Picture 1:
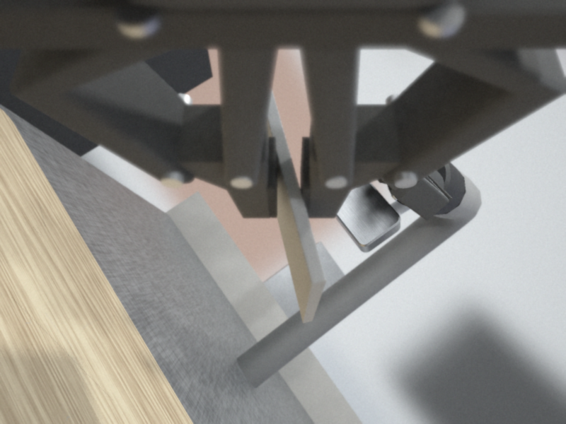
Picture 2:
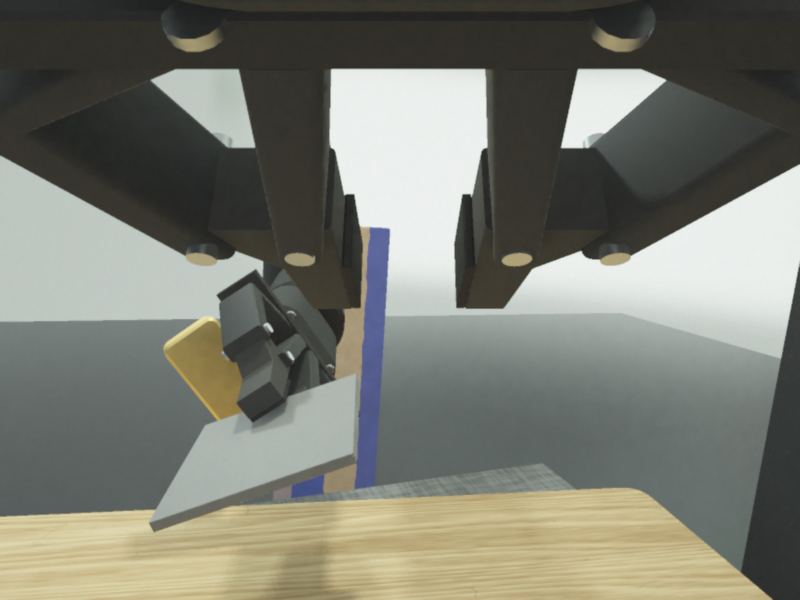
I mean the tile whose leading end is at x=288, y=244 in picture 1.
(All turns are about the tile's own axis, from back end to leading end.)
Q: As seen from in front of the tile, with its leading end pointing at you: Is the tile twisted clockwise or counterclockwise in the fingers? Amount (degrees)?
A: 13° clockwise

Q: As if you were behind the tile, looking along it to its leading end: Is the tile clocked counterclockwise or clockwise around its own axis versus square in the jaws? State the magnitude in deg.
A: 13° counterclockwise

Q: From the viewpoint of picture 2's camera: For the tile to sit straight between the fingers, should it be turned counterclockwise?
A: Yes

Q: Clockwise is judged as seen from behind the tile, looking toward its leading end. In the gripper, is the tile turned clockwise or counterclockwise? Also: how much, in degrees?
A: 13° counterclockwise
